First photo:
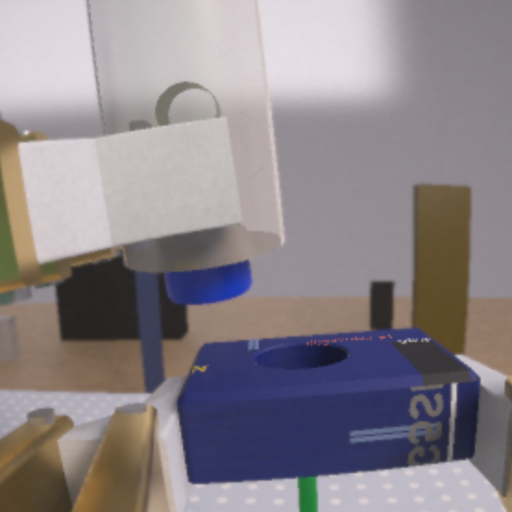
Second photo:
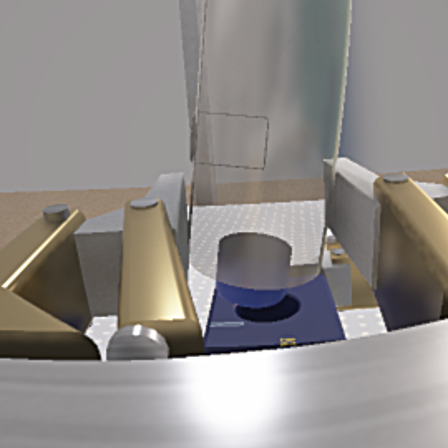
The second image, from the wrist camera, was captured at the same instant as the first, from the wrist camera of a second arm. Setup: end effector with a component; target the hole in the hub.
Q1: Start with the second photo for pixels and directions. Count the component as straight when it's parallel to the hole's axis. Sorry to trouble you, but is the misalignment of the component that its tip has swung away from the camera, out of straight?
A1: Yes
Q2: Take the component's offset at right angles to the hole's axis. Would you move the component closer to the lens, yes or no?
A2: No
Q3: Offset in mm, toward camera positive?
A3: 16.4 mm
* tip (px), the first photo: [210, 290]
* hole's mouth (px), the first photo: [301, 354]
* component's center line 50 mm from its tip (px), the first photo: [175, 29]
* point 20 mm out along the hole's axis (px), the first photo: [294, 249]
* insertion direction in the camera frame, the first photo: [0.08, 0.96, 0.26]
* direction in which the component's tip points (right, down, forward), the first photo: [0.11, 0.90, 0.41]
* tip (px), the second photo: [250, 290]
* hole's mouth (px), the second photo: [267, 305]
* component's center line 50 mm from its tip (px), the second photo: [272, 69]
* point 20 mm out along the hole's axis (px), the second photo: [263, 238]
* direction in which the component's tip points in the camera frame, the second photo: [-0.07, 0.98, 0.18]
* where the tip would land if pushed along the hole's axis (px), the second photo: [253, 337]
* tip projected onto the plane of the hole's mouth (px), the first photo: [216, 355]
